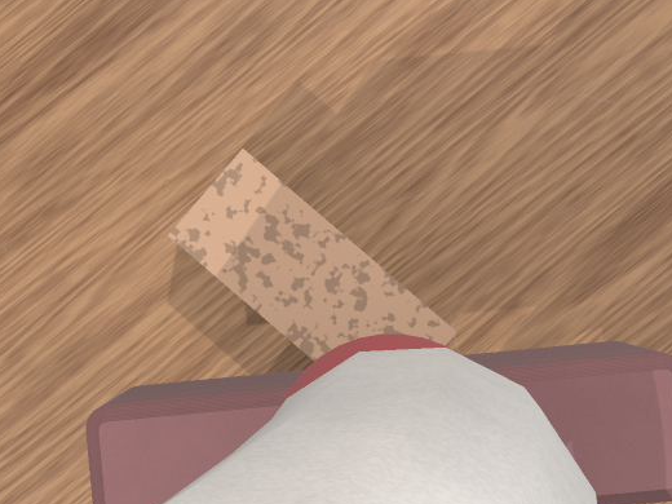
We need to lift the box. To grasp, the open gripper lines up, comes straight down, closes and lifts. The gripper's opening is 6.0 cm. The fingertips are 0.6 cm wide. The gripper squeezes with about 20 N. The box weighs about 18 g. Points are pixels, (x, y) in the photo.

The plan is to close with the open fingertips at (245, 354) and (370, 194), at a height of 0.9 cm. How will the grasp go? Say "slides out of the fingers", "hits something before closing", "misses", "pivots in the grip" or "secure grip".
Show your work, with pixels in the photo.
Way in: clear.
The fingers overlap it by 1.8 cm from their tips.
Width at the pads: 3.2 cm
Once gripped, the pads press on it head-on.
Weight: about 18 g
Center of mass: (312, 283), 0.3 cm horizontally from the middle of where it's gripped
The pads can hold that.
Answer: secure grip
